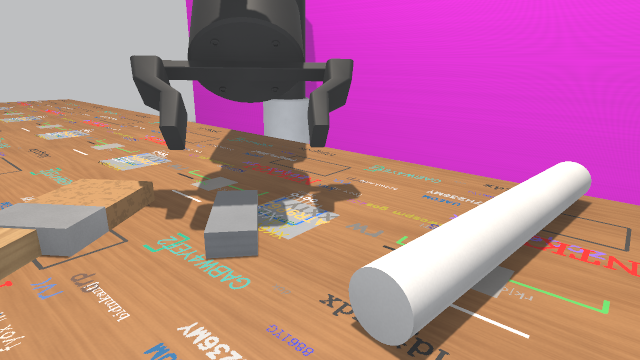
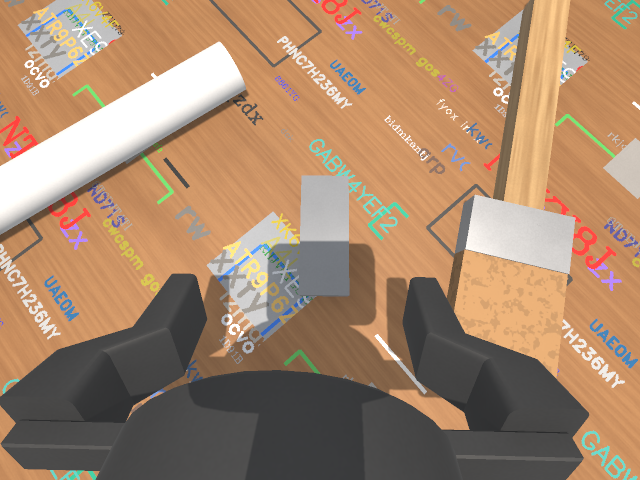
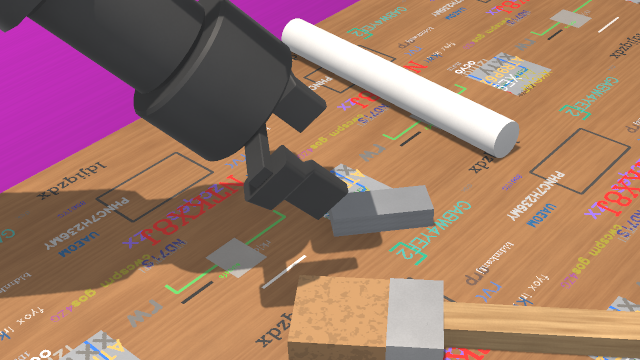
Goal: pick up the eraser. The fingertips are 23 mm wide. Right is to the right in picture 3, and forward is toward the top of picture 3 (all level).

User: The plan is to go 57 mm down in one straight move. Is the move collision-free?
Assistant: No
